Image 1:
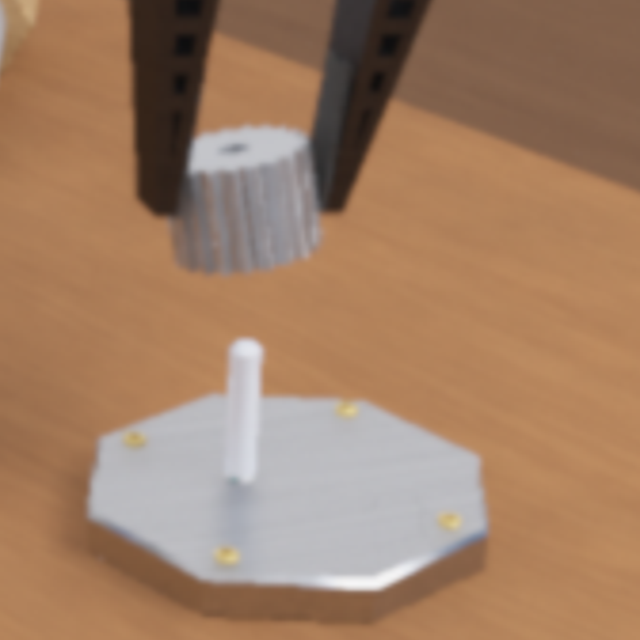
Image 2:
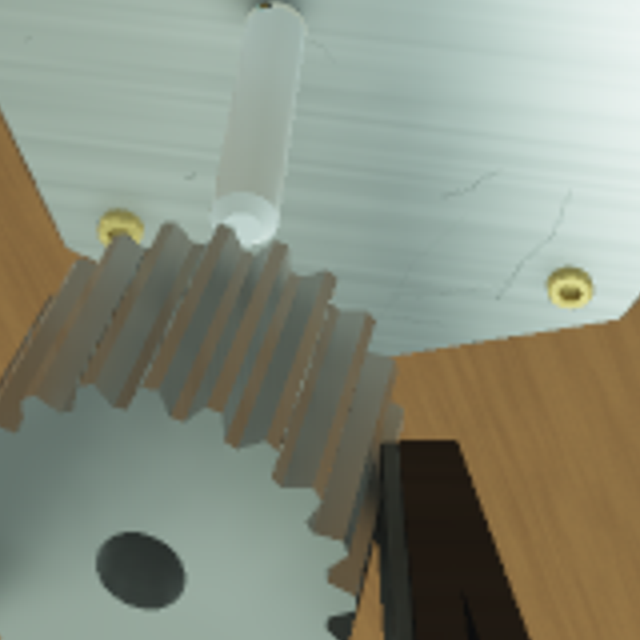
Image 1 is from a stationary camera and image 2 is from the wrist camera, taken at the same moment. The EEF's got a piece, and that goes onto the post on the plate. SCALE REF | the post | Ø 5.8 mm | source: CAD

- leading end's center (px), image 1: (248, 250)
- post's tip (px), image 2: (242, 228)
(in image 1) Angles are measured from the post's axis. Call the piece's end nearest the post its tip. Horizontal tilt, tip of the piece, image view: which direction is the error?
Right
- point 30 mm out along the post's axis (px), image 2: (195, 514)
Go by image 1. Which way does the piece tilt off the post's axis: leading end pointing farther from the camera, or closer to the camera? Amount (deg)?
closer, 6 deg
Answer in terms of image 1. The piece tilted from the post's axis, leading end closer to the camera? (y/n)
yes
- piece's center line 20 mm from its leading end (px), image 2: (141, 569)
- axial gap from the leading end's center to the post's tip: 19.1 mm
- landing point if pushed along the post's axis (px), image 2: (243, 219)
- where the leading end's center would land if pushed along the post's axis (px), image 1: (244, 341)
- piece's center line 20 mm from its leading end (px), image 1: (233, 150)
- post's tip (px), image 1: (246, 343)
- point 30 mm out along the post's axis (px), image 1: (253, 200)
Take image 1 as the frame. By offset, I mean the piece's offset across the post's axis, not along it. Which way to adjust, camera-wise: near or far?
Near.
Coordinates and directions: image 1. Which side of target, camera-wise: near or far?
Far.
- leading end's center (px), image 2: (215, 389)
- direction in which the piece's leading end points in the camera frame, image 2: [0.23, -0.33, 0.91]
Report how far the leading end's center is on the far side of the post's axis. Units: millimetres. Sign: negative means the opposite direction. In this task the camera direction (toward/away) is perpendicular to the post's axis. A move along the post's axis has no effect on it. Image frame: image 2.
-1.0
